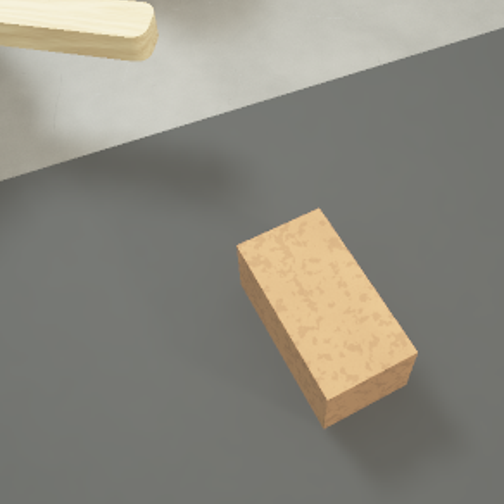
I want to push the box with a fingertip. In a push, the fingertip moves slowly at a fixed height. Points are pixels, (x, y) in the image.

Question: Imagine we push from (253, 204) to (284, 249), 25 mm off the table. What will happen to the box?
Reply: It slides along with almost no turn.
